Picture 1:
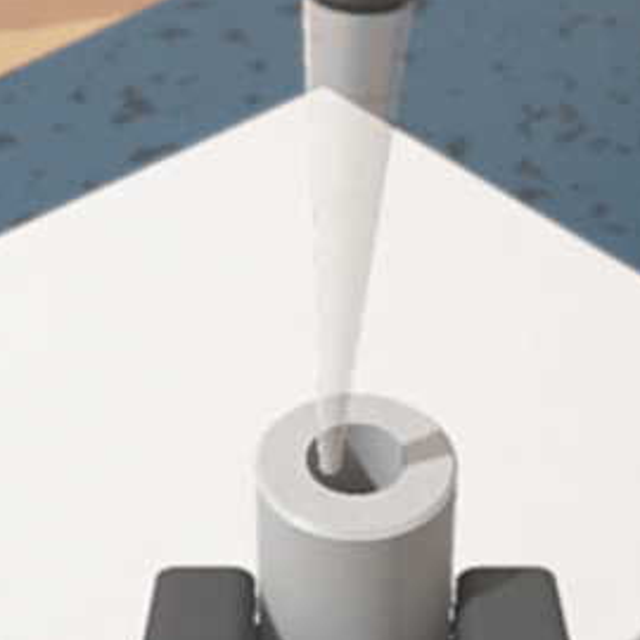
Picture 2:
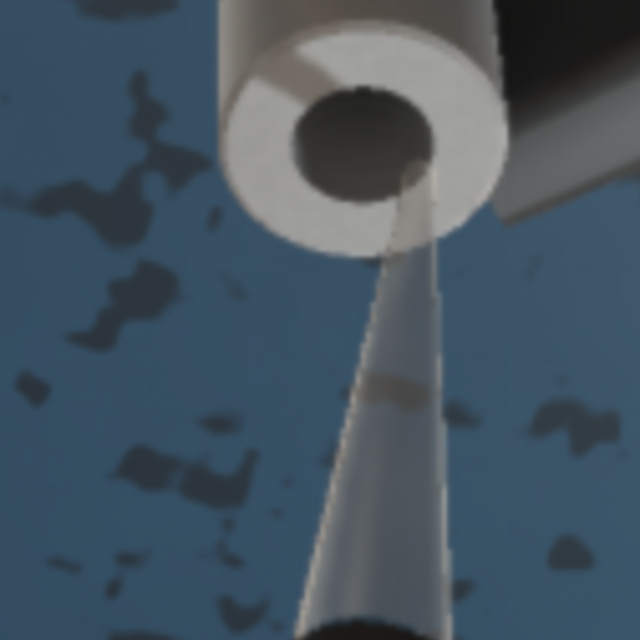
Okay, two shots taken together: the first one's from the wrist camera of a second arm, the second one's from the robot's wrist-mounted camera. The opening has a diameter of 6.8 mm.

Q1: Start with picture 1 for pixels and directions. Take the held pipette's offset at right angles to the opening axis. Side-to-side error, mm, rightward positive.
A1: -1.7 mm
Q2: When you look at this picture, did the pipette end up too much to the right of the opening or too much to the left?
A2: left
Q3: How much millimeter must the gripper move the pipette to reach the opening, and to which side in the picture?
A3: 1.7 mm to the right
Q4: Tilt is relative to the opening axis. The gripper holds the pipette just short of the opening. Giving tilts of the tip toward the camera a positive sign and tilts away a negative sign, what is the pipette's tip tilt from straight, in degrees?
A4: +5°
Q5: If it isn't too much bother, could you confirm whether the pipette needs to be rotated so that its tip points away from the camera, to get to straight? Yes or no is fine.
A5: Yes
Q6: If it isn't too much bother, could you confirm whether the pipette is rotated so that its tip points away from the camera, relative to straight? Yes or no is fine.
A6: No
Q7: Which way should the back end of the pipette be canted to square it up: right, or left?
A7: It should be canted left.
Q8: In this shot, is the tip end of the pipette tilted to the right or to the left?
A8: It's tilted to the left.
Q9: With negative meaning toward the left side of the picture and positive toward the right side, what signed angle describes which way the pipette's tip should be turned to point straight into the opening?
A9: +3°
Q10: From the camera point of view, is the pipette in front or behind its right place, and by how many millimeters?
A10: In front, 2.1 mm
